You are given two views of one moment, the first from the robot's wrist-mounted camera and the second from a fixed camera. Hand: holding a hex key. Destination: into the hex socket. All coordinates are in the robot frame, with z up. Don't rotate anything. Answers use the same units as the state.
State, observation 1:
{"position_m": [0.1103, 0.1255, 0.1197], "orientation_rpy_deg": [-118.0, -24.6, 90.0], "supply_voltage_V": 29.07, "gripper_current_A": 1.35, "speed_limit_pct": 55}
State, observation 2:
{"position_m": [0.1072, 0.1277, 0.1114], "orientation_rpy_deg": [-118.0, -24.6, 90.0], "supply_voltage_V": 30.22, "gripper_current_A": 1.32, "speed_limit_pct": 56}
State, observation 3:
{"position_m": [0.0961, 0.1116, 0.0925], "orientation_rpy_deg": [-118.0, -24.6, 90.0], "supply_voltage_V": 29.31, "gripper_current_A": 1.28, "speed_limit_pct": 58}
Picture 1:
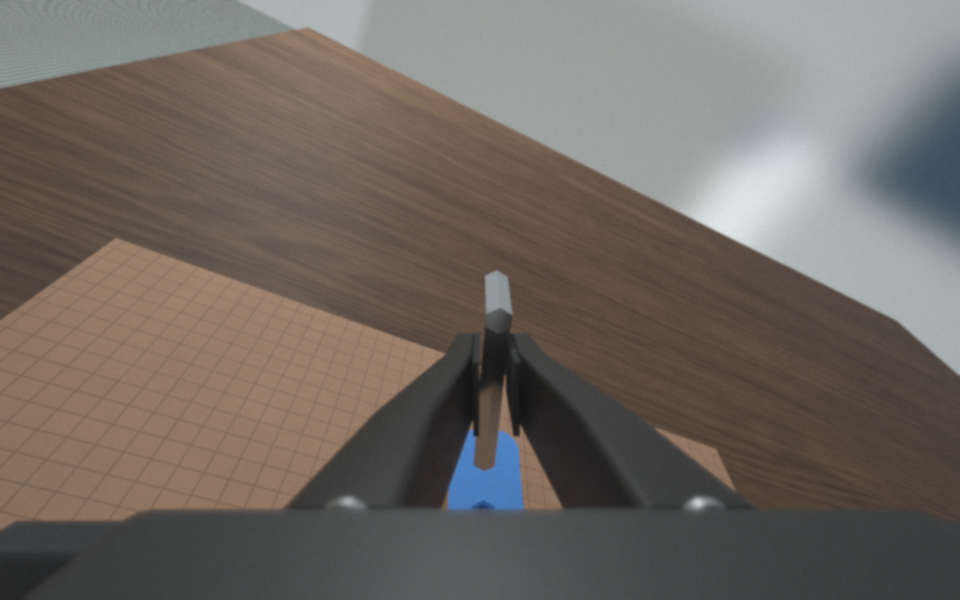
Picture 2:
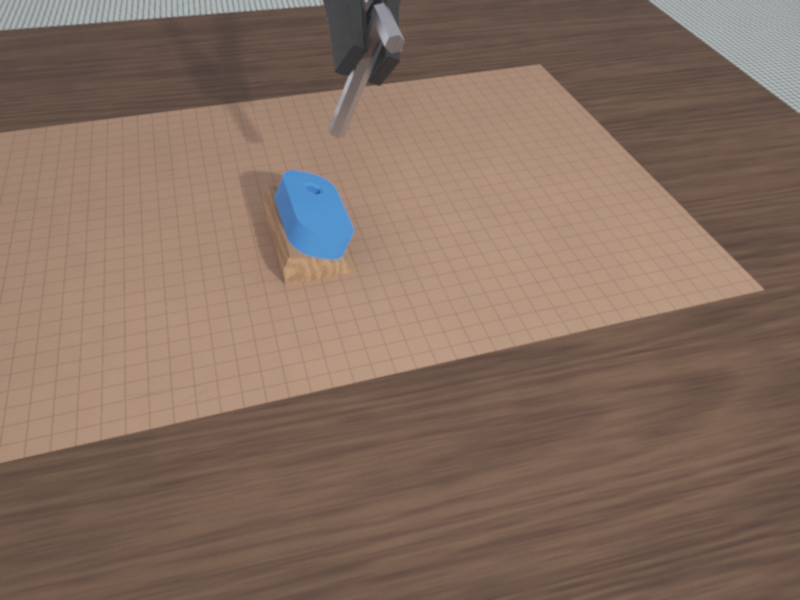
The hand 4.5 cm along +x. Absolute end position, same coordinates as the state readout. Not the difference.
[0.1411, 0.1116, 0.0925]
